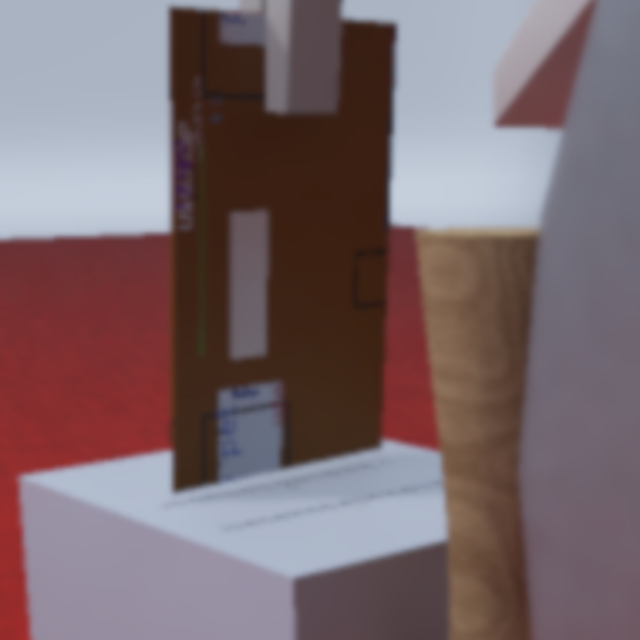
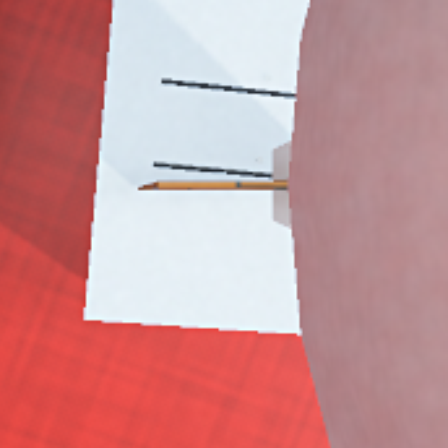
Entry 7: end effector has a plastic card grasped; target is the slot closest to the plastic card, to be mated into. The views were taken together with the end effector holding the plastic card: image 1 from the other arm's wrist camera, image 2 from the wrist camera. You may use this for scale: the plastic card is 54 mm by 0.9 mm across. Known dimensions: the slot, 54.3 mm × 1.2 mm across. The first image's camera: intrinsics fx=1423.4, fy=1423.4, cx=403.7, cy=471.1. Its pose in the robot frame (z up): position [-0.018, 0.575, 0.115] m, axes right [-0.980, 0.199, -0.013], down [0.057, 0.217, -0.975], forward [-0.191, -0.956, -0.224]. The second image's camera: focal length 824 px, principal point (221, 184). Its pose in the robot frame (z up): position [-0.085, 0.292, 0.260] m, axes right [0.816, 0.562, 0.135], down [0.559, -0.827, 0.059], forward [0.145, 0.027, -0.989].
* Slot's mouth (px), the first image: (280, 482)
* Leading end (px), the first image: (283, 469)
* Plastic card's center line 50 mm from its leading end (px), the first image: (287, 214)
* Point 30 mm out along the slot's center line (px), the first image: (275, 329)
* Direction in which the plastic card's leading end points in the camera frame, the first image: [-0.04, 0.96, 0.27]
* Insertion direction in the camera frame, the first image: [0.01, 0.97, 0.22]
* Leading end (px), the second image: (244, 188)
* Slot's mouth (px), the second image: (257, 174)
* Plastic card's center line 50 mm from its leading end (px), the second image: (285, 186)
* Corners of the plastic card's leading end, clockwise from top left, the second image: (144, 187), (341, 186), (341, 190), (144, 190)
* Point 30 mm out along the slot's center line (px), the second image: (282, 180)
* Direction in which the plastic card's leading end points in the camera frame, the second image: [-0.13, 0.01, 0.99]
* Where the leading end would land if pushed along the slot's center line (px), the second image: (243, 188)
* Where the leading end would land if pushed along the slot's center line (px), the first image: (283, 476)

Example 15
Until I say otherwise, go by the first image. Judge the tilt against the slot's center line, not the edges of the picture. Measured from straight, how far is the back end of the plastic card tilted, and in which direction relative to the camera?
3°, toward the camera

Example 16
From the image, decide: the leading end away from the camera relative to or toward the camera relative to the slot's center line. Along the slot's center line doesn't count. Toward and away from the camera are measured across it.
Away

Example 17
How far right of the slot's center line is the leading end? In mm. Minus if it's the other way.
1

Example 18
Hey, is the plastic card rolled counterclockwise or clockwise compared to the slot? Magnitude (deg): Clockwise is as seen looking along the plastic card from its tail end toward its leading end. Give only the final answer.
Counterclockwise, 5°

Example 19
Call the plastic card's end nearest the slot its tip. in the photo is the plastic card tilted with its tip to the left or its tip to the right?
left

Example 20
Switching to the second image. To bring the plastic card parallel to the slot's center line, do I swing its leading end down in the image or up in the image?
Up

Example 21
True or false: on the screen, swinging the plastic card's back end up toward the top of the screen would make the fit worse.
True
